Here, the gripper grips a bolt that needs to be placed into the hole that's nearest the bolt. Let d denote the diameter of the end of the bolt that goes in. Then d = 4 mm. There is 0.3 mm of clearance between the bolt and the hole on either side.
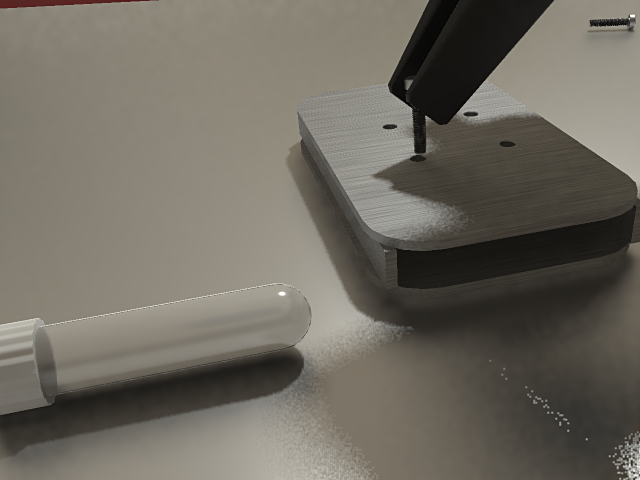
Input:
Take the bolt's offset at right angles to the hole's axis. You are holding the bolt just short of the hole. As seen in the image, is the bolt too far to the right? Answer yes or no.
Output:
Yes
